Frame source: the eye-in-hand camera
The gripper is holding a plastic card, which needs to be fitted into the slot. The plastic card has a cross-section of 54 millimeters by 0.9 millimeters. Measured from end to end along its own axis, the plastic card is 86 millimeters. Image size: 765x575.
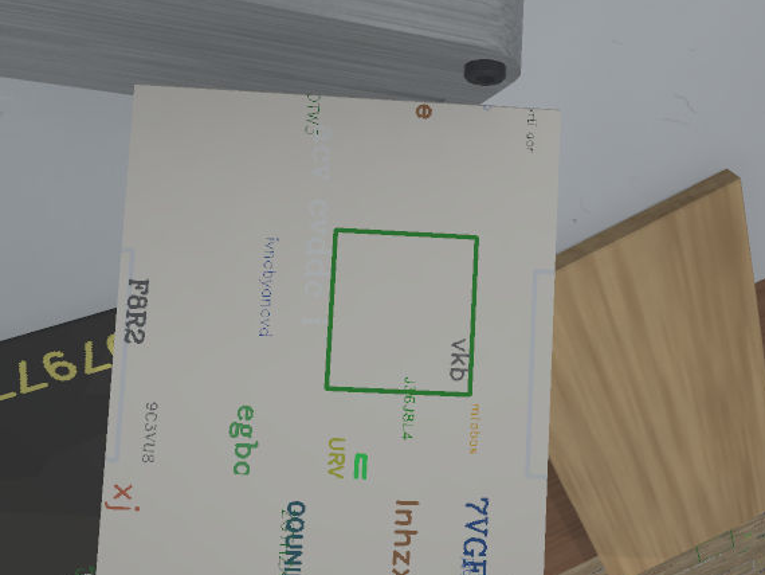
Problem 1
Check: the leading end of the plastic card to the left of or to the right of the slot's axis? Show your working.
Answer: Tip at (350, 97), slot at (243, 69)
Gap along the axis ≈ 3.1 mm
Pushed straight in, it lands at (352, 73)
Its miss has a component of 108.5 px to the right
Scale that way ≈ 7.99 px/mm
Offset = 108.5 / 7.99 = 13.6 mm
So: Right
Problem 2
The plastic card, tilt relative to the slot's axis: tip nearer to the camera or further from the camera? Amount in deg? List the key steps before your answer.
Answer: Tip at (350, 97)
50 mm back along its center line: (327, 496)
If it were straight, that would be at (327, 496)
The difference has a component of 0.0 px nearer to the camera
At about 2.37 px/mm, that's 0.0 / 2.37 = 0.0 mm
Its rear end leans asin(0.0 / 50) = 0° that way
So: 0°
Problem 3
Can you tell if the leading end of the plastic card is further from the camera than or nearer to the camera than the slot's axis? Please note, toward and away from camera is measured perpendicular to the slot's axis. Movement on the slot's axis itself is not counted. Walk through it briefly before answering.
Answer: Tip at (350, 97), slot at (243, 69)
Gap along the axis ≈ 3.1 mm
Pushed straight in, it lands at (352, 73)
Its miss has a component of 8.5 px nearer to the camera
Scale that way ≈ 2.6 px/mm
Offset = 8.5 / 2.6 = 3.3 mm
So: Nearer
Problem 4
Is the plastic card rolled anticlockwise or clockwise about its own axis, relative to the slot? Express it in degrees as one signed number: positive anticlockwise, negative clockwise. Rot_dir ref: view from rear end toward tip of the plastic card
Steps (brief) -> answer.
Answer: Across its tip, its midline runs from (147, 84) to (549, 109)
Matched to the slot, that would run from (132, 63) to (529, 125)
So it's rolled about 17° anticlockwise
So: 17
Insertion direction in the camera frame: [0.05, -1.00, 0.06]
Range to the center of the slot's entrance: 9.3 cm
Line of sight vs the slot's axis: 72°
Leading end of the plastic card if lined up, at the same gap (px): (242, 92)
